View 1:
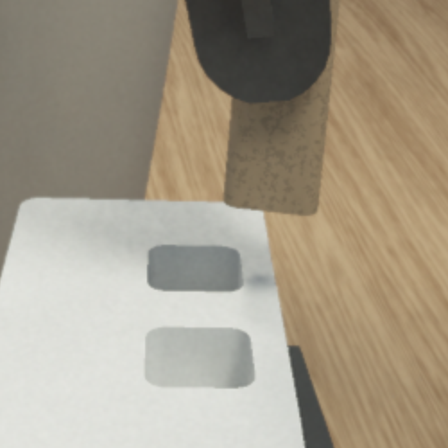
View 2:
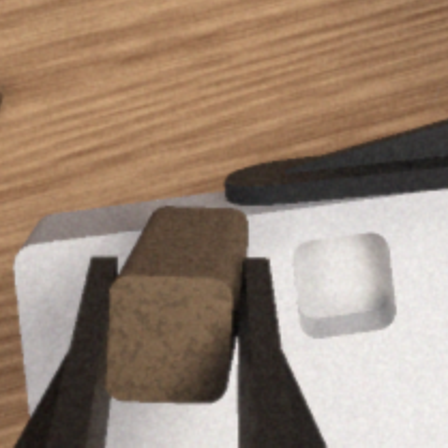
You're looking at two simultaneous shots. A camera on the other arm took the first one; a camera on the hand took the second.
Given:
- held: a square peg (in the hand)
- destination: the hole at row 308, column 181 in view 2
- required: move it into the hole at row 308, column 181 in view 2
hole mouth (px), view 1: (194, 267)
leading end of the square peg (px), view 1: (272, 193)
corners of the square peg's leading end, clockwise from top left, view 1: (230, 171), (320, 181), (317, 217), (221, 206)
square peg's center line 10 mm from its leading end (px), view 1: (279, 116)
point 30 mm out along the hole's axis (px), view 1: (206, 44)
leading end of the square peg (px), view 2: (197, 258)
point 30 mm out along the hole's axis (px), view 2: (165, 396)
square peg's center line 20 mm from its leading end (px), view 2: (180, 306)
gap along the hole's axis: 12.1 mm
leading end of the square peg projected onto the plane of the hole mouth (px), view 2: (201, 231)
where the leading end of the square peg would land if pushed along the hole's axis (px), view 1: (266, 282)
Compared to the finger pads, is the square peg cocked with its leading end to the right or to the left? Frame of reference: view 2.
right
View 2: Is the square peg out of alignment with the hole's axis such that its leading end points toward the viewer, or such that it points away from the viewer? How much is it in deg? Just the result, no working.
1° away
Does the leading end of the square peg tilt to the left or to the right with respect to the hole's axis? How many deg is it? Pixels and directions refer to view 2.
3° right
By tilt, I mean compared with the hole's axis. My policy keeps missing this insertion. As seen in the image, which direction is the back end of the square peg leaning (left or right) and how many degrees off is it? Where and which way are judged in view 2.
Left, 3 degrees
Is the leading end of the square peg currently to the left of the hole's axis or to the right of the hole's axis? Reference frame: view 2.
right
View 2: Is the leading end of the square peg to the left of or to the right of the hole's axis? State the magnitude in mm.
0.9 mm right
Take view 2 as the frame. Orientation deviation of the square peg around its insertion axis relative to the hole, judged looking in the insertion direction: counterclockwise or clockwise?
clockwise
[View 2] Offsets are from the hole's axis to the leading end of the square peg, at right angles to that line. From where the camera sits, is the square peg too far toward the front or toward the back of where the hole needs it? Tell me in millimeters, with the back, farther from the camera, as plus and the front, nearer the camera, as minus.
-9.5 mm
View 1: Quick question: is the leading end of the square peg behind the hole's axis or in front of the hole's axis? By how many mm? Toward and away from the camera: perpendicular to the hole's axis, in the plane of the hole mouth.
2.7 mm in front
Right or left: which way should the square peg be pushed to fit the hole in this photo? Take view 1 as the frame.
It should be pushed to the left.
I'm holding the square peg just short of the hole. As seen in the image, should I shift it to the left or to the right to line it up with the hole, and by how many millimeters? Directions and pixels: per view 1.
To the left, 9.2 mm
